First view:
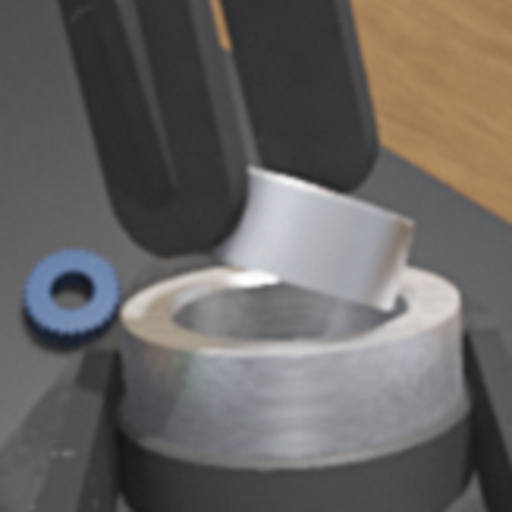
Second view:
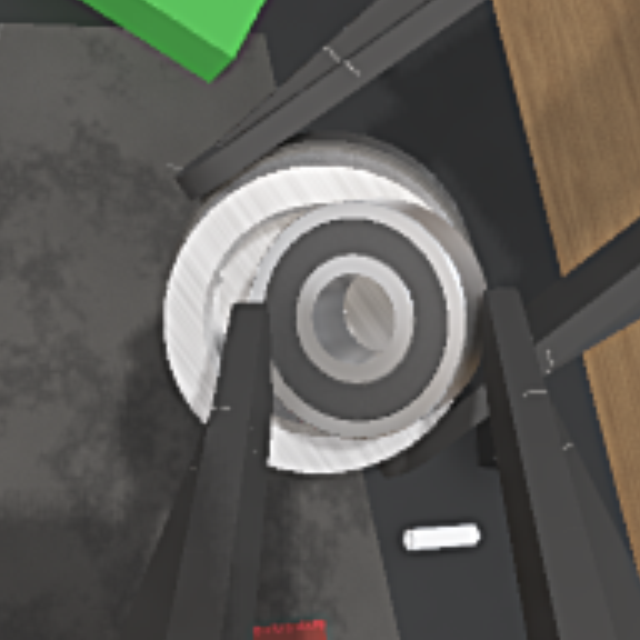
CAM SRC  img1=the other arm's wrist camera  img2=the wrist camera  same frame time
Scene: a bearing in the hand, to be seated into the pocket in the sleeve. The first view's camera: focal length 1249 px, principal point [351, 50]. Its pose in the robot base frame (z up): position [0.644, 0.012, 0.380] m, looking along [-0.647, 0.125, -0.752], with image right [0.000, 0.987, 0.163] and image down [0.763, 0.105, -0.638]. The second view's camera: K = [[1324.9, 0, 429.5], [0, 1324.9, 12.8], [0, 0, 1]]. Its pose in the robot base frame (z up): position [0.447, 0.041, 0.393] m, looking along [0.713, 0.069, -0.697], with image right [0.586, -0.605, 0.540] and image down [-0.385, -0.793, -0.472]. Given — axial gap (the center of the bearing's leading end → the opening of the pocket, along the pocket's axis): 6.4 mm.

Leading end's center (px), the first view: [274, 273]
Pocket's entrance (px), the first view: [291, 301]
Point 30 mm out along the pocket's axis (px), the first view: [282, 83]
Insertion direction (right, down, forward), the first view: [0.04, 1.00, 0.08]
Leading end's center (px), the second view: [382, 309]
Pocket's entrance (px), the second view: [321, 320]
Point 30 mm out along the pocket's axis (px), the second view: [313, 392]
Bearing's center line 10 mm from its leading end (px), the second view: [356, 317]
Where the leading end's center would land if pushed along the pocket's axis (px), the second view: [382, 296]
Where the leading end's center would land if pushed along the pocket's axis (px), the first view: [276, 322]

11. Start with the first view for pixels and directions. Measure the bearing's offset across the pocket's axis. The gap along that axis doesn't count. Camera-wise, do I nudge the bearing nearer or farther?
farther

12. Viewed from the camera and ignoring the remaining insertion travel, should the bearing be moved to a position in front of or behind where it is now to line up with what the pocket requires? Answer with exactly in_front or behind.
behind

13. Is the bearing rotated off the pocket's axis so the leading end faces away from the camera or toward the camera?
Toward

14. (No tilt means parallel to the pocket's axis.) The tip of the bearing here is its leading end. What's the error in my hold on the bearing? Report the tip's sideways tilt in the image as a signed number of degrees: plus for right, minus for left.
-20°

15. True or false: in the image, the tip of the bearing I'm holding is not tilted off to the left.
False
